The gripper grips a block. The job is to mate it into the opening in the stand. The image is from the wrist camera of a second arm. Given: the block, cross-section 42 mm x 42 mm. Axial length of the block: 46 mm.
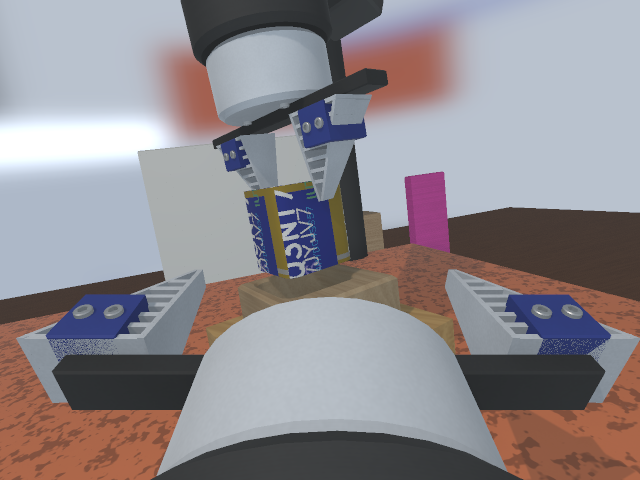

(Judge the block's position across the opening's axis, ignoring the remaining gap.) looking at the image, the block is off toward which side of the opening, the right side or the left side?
the right side
